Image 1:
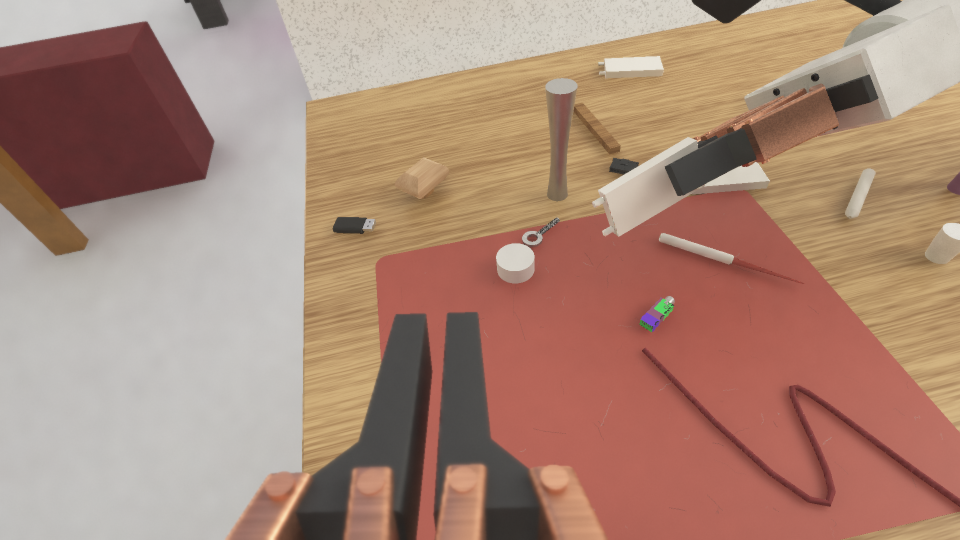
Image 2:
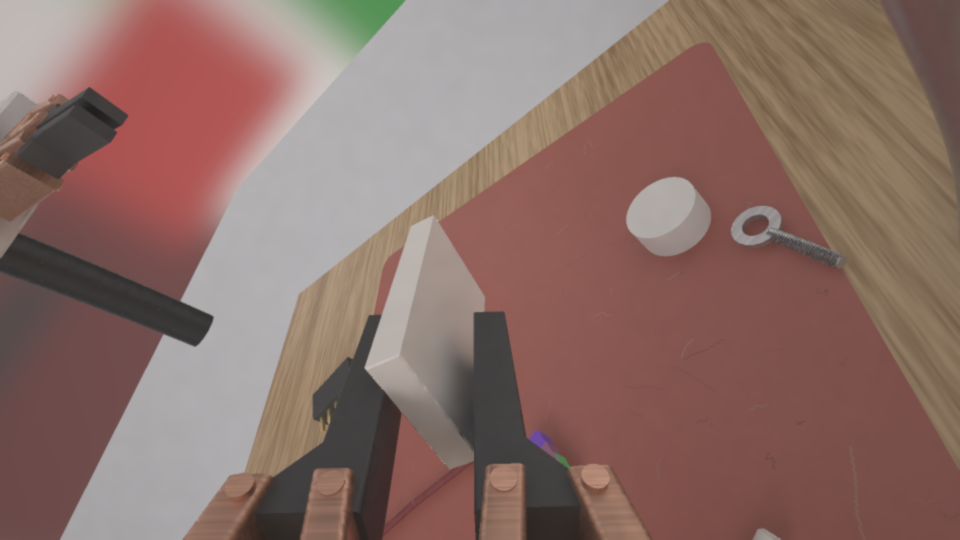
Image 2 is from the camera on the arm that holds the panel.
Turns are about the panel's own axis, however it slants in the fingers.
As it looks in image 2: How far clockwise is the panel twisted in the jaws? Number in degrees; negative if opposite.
-26
